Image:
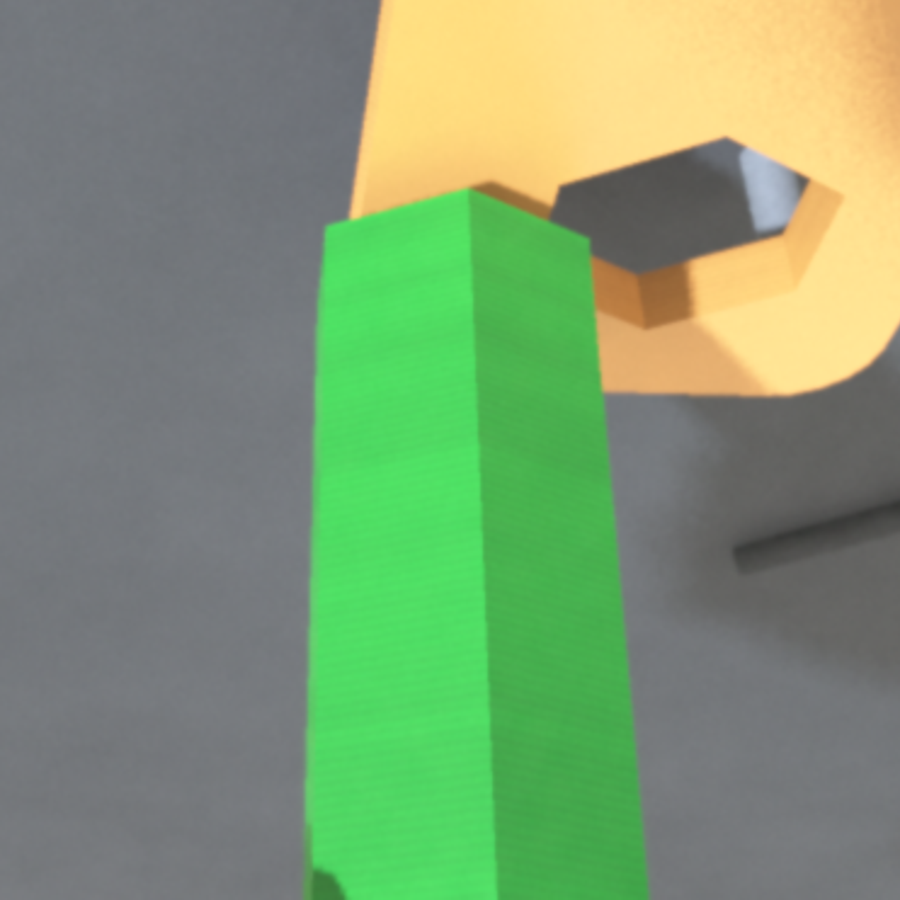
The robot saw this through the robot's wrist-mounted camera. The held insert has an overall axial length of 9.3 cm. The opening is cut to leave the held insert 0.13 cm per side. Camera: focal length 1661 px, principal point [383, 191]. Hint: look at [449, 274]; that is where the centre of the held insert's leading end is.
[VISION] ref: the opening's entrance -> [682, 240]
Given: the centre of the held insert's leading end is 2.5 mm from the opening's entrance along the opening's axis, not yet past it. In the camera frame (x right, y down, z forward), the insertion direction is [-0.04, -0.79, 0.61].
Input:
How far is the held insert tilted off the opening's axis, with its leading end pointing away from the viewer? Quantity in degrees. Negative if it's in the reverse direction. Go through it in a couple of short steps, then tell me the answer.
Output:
Leading end at [449, 274]
30 mm back along its center line: [460, 636]
If it were straight, that would be at [475, 631]
The difference has a component of 4.7 px away from the viewer
At about 5.93 px/mm, that's 4.7 / 5.93 = 0.8 mm
Its back end leans asin(0.8 / 30) = 2° that way, so its leading end points toward the viewer
So: -2
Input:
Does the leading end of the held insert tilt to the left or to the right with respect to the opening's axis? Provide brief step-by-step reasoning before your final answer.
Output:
Leading end at [449, 274]
30 mm back along its center line: [460, 636]
If it were straight, that would be at [475, 631]
The difference has a component of 16.4 px to the left
At about 14.41 px/mm, that's 16.4 / 14.41 = 1.1 mm
Its back end leans asin(1.1 / 30) = 2° that way, so its leading end points to the right
So: Right
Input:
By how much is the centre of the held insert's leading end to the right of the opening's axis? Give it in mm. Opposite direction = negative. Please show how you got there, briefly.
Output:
Leading end at [449, 274], opening at [682, 240]
Gap along the axis ≈ 2.5 mm
Pushed straight in, it lands at [447, 248]
Its miss has a component of 234.7 px to the left
Scale that way ≈ 12.41 px/mm
Offset = 234.7 / 12.41 = 18.9 mm
So: -18.9
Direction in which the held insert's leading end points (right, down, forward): [0.00, -0.81, 0.59]
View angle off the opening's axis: 55°
